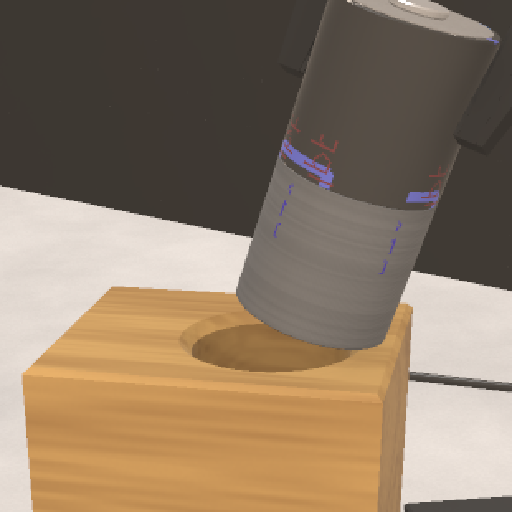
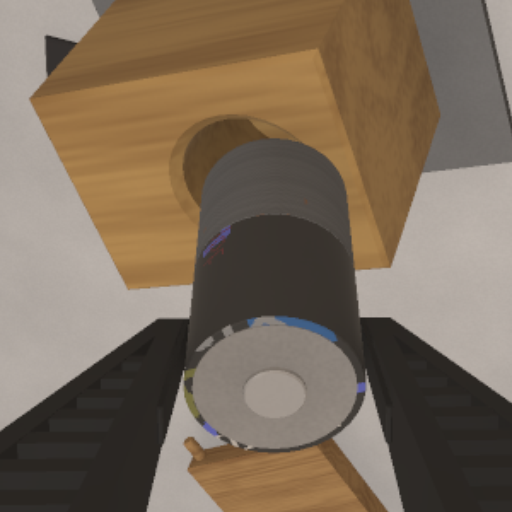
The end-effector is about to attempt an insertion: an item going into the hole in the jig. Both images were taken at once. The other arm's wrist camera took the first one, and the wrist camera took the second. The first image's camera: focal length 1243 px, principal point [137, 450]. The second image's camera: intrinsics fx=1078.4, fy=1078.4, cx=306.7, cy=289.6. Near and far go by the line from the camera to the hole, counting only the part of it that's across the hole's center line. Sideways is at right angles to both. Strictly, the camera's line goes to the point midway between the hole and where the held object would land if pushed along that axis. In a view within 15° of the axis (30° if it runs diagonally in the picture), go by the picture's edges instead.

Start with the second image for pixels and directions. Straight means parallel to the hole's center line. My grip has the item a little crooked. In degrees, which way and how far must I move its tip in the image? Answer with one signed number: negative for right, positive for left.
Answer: -13°
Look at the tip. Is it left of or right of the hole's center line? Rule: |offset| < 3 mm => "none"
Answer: Right
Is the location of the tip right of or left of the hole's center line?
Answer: Right
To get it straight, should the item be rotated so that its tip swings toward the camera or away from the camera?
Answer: Toward the camera
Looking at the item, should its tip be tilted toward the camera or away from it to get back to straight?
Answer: toward
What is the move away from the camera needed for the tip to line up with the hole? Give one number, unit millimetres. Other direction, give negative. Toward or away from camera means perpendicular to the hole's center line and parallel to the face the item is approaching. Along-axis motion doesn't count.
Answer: 4
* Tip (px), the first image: [310, 313]
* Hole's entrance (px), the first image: [270, 338]
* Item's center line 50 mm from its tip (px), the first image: [417, 10]
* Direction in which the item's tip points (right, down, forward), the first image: [-0.25, 0.83, 0.50]
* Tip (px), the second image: [274, 201]
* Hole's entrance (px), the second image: [248, 187]
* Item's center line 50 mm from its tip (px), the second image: [275, 389]
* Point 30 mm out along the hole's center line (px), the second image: [194, 291]
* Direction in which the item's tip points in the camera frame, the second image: [-0.03, -0.60, 0.80]
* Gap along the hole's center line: 5 mm
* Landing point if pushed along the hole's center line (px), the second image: [282, 185]
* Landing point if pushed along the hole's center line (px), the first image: [309, 342]
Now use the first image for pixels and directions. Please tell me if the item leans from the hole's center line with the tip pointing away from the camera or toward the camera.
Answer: Away
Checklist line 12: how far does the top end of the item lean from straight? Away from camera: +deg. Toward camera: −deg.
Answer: -4°
